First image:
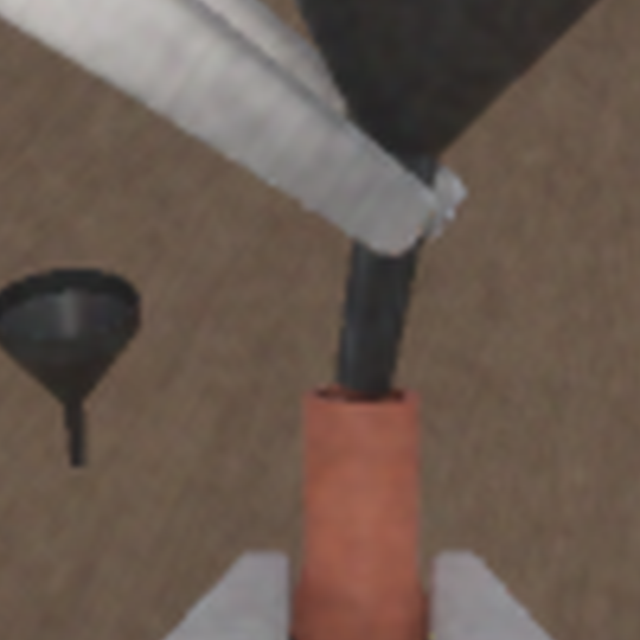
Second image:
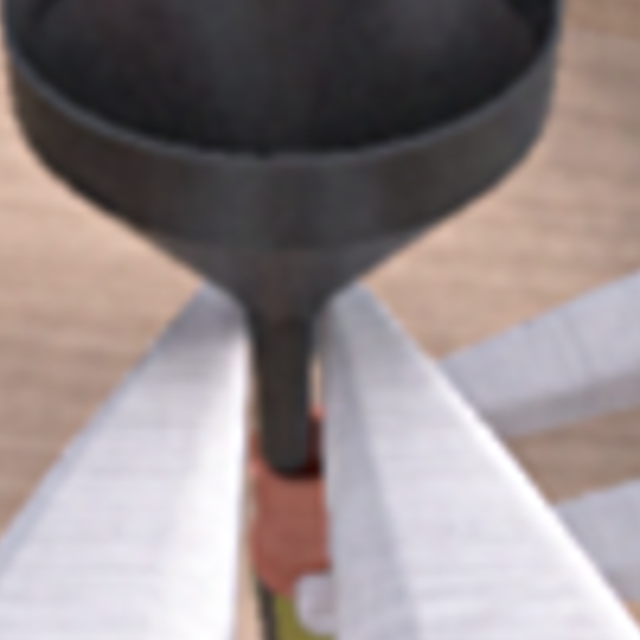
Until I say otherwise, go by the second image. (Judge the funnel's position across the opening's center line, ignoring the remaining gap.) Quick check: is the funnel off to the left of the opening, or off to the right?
It's off to the left.
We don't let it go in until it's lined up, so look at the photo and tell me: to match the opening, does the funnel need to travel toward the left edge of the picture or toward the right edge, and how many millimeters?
Toward the right edge, 2.2 mm
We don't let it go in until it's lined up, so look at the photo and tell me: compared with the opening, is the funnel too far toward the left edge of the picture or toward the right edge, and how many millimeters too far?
Toward the left edge, 2.2 mm
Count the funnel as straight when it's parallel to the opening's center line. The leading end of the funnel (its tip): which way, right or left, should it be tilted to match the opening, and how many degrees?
Right, 3°
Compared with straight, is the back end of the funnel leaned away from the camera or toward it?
Away from the camera
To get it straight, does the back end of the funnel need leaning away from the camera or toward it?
Toward the camera
